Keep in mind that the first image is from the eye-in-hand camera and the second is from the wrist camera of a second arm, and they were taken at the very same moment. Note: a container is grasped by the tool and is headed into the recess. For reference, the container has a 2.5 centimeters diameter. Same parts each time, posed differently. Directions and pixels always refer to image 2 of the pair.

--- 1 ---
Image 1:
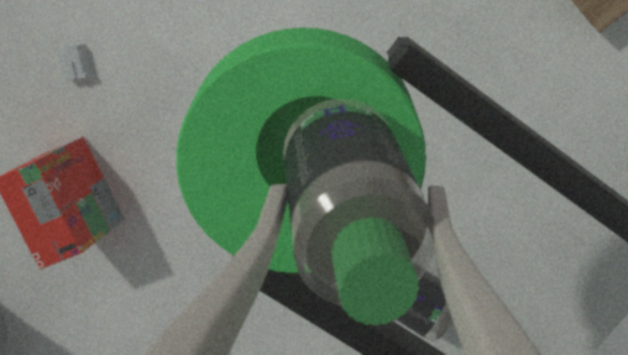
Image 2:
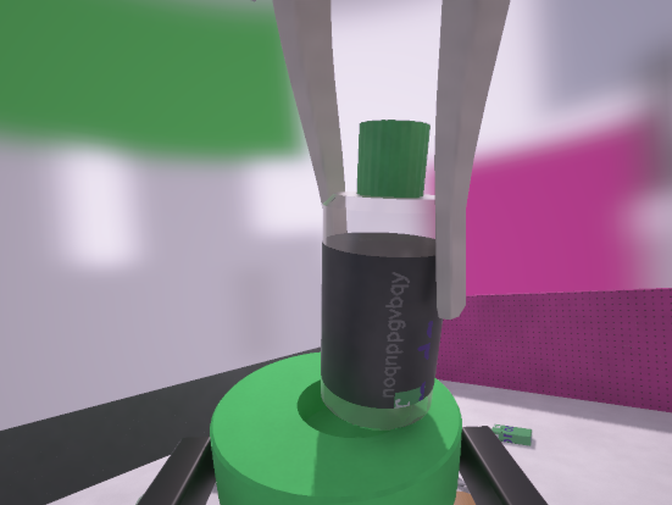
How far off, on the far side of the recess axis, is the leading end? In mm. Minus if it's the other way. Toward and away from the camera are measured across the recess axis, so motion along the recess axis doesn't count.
-3

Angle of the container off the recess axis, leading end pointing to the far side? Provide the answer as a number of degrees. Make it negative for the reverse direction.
3.9

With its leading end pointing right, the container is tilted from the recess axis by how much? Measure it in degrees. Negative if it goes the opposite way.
-3.1

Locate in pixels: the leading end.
(375, 398)

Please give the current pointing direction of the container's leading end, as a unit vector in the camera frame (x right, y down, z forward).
[-0.03, 0.95, 0.32]

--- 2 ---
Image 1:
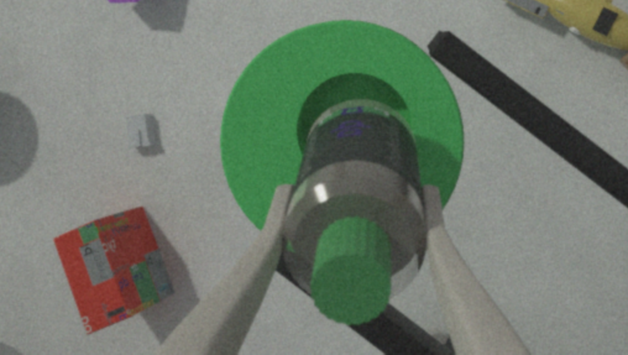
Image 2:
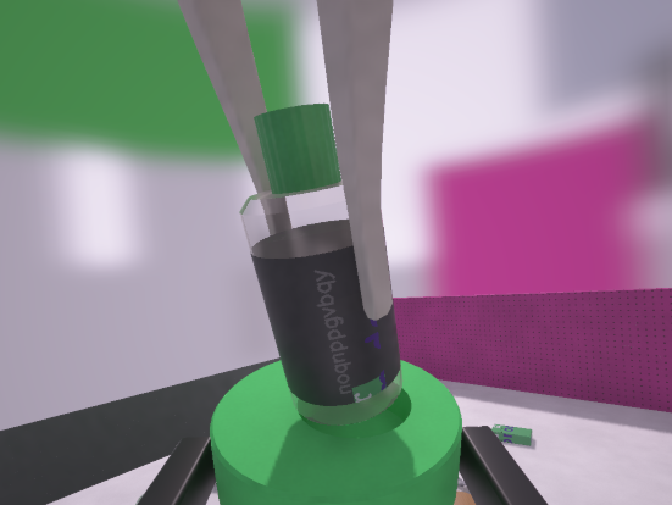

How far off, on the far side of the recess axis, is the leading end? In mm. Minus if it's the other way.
-4

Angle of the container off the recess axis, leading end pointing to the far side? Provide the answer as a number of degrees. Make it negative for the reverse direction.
8.0

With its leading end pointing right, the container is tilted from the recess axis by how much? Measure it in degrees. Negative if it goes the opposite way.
8.5

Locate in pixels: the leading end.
(348, 390)

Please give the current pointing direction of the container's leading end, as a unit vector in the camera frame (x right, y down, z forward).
[0.17, 0.91, 0.38]

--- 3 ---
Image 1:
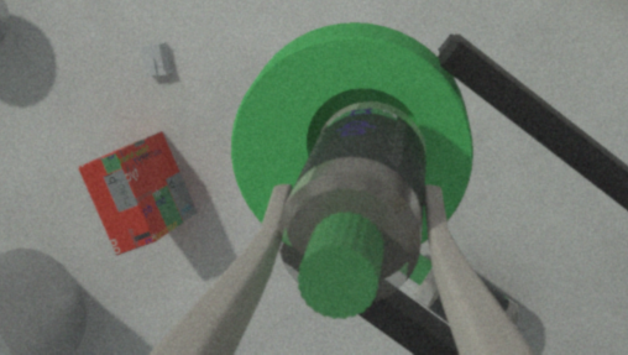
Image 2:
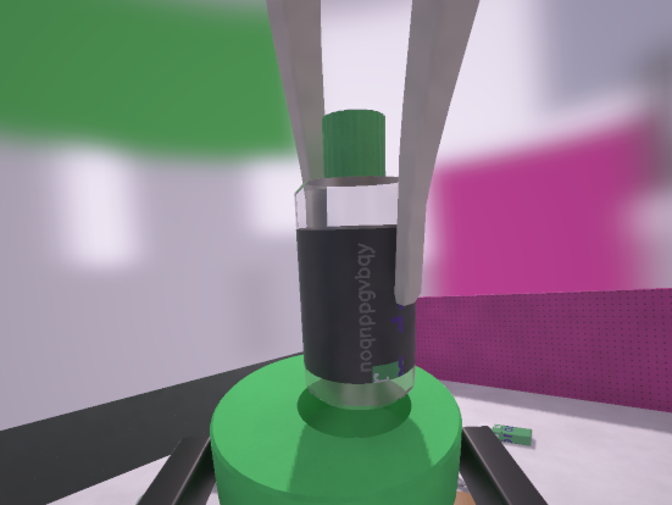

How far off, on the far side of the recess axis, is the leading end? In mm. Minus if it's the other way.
-2

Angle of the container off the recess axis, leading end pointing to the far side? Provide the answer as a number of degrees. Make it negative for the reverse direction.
-2.7

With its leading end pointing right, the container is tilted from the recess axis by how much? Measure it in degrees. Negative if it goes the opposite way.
0.9

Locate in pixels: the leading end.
(359, 385)

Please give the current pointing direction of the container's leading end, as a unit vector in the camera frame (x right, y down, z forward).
[0.03, 0.98, 0.21]

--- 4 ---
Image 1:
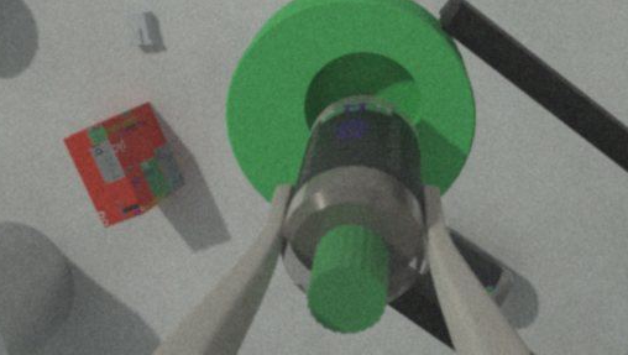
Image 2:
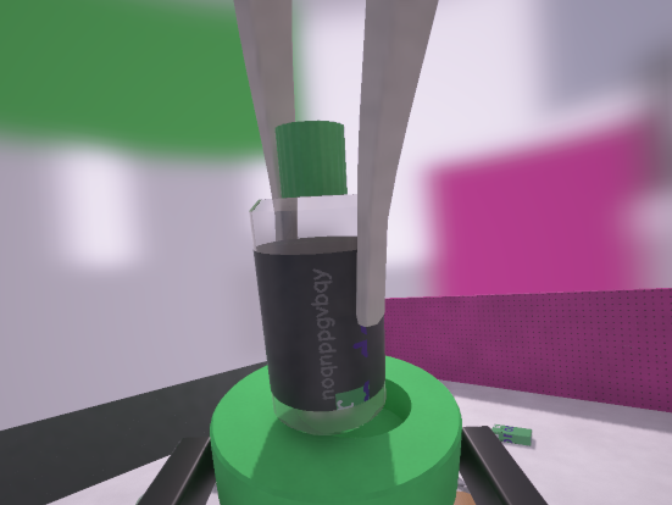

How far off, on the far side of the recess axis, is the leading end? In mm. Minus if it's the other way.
-5

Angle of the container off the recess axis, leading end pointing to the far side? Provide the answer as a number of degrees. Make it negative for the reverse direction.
0.6

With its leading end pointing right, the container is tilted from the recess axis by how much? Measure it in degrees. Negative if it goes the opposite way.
2.1

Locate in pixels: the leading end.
(330, 404)

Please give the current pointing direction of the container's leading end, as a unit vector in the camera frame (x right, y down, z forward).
[0.05, 0.96, 0.27]

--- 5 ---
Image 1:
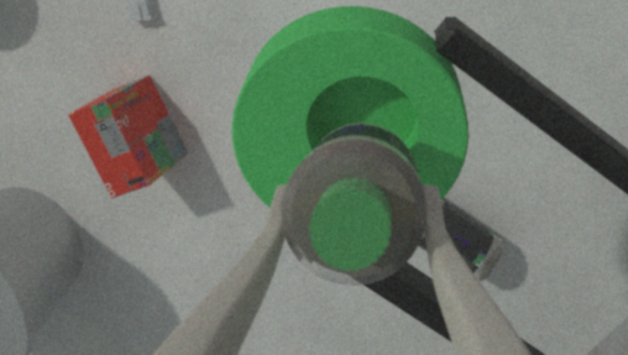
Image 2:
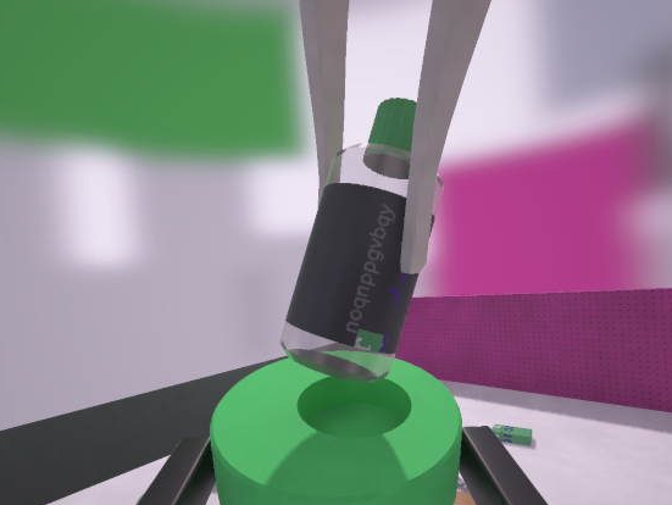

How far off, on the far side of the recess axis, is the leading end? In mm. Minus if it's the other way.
-4

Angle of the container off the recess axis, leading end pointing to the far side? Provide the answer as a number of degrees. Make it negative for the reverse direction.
-14.8

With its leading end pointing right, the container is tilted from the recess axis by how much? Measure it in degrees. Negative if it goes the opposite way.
-17.5

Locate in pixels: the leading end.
(332, 364)

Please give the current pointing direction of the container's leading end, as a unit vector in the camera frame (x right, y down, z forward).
[-0.28, 0.96, 0.00]
